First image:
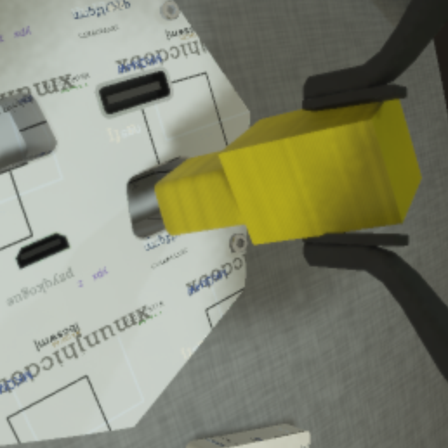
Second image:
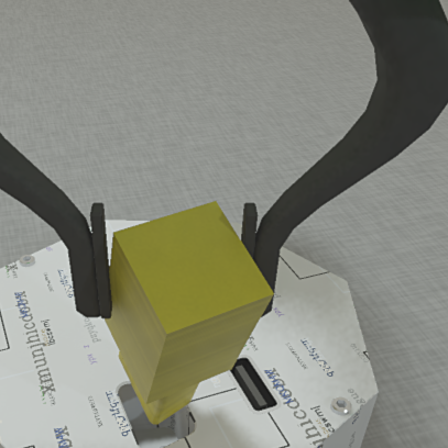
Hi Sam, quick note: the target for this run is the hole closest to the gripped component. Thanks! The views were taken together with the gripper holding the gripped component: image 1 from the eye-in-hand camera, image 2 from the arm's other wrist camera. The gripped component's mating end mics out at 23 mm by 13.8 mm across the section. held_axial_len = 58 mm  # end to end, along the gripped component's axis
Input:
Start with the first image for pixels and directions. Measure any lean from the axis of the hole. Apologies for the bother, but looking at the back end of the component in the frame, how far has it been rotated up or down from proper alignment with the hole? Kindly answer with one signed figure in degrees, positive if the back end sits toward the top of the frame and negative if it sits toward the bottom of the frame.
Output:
+7.4°
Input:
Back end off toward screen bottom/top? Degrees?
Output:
Toward screen top, 7.4°
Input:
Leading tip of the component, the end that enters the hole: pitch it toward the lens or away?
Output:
Away
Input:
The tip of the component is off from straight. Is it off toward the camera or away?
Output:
toward
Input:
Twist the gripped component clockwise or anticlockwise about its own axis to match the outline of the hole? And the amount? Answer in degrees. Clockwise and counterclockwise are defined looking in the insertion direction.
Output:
7.5 deg clockwise
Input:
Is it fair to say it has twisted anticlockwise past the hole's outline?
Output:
Yes
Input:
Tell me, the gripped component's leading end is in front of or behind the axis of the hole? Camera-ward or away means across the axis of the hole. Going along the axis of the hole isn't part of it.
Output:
in front
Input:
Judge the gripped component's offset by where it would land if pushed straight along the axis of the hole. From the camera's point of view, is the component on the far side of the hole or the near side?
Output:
The near side
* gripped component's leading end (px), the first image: (180, 194)
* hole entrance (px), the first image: (167, 195)
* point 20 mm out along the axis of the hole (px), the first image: (210, 194)
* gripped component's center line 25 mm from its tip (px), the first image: (264, 177)
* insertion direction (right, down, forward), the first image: [-0.63, 0.00, 0.78]
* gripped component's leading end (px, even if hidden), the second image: (156, 381)
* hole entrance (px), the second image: (156, 409)
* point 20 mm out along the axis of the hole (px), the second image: (155, 359)
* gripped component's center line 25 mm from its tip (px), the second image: (168, 340)
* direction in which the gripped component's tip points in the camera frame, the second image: [-0.15, 0.46, 0.88]
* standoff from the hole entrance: 9.6 mm
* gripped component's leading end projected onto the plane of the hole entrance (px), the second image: (156, 404)
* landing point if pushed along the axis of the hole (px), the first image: (161, 195)
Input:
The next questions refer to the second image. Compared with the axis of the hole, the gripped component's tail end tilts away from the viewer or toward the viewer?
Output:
toward
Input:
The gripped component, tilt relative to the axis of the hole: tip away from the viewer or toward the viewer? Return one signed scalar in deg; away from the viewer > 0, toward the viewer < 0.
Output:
20.7
